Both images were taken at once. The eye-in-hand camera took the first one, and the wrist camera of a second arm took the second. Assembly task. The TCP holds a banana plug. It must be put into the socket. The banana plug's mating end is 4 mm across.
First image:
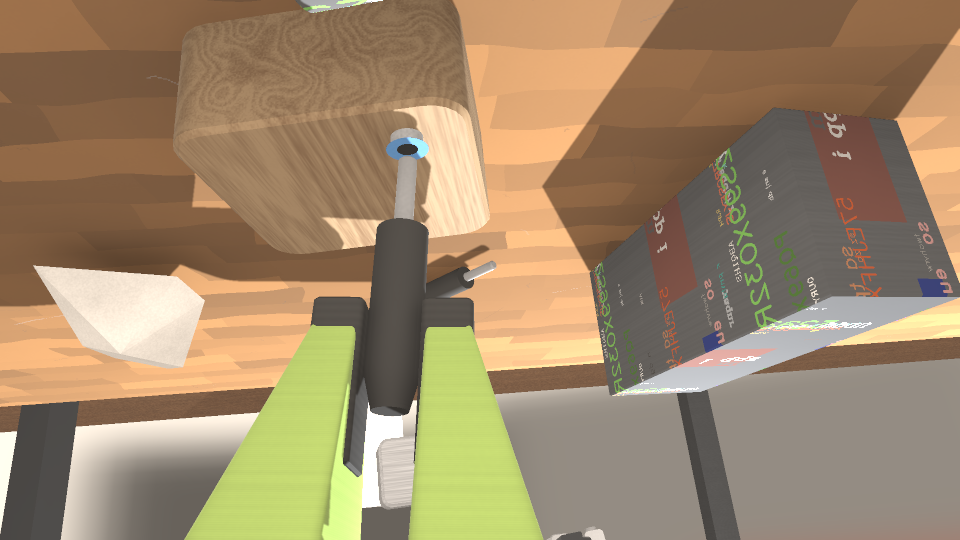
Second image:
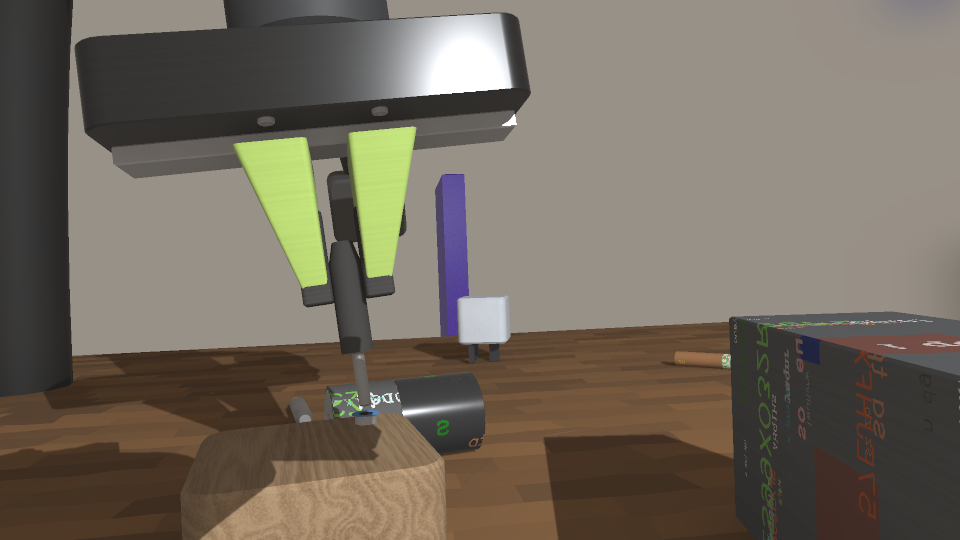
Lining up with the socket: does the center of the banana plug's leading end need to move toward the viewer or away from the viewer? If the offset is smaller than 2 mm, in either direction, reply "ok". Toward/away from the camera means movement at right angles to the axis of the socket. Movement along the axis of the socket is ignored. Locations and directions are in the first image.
ok

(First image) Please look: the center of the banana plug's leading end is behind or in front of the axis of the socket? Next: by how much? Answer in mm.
0.0 mm

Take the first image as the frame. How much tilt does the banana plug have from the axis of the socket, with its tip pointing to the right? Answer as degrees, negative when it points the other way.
+6

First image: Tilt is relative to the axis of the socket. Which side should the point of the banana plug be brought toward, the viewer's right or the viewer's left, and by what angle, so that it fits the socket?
The viewer's left, 6°

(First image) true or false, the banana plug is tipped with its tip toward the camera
false

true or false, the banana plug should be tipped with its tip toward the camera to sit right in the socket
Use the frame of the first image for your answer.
true

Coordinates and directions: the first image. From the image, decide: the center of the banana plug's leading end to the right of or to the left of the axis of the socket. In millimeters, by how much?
0.0 mm

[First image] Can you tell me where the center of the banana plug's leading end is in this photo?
(408,159)

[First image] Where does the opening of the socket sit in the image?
(407,149)

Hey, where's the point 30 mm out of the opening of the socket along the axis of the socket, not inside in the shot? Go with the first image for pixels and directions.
(415,277)

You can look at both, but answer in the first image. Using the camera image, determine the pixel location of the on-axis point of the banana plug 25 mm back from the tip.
(400,262)

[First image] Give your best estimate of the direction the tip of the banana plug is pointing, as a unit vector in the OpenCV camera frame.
[0.01, -0.90, 0.45]

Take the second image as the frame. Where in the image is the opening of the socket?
(365,413)

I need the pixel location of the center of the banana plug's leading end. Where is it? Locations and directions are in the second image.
(365,405)

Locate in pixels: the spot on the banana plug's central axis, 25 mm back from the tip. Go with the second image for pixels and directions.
(354,330)

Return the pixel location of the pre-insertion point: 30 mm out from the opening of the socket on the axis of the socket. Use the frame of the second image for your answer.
(362,322)

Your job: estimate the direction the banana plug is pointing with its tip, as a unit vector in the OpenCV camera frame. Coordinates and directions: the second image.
[0.15, 0.99, -0.06]

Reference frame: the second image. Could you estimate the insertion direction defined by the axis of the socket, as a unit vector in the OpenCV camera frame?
[0.04, 1.00, 0.01]

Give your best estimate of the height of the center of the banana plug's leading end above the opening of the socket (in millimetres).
2.6 mm

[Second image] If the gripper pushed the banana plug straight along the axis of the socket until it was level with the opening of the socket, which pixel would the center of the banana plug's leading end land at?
(365,413)

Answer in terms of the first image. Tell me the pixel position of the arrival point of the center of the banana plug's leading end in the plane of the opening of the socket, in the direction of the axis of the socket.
(407,149)

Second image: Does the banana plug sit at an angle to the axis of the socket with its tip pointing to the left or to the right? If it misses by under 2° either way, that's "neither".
right

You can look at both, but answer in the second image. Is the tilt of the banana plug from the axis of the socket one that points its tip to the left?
no
